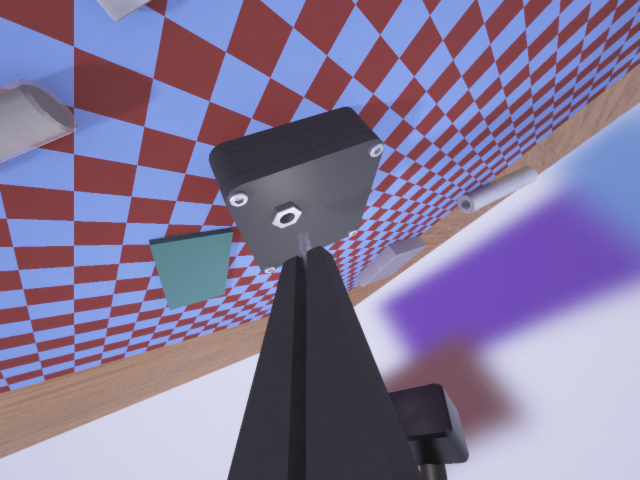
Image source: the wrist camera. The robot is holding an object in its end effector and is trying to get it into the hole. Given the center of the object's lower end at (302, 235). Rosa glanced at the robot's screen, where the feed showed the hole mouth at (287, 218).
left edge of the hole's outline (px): (280, 222)
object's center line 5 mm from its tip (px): (305, 244)
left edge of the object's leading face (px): (296, 236)
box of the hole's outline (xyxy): [279, 212, 295, 223]
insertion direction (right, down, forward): [-0.45, -0.79, 0.42]
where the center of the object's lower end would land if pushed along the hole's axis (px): (295, 221)
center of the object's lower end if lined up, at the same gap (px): (295, 232)
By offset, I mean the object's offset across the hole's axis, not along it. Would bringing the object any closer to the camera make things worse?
No
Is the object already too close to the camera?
No
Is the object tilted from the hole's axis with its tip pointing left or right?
right
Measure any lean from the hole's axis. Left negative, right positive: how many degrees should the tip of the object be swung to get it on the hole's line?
-14°
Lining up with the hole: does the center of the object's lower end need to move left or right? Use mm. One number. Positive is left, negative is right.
3
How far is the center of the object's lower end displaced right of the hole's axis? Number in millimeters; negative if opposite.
3
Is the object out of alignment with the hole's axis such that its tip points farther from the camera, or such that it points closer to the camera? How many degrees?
closer, 7°
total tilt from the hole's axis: 16°
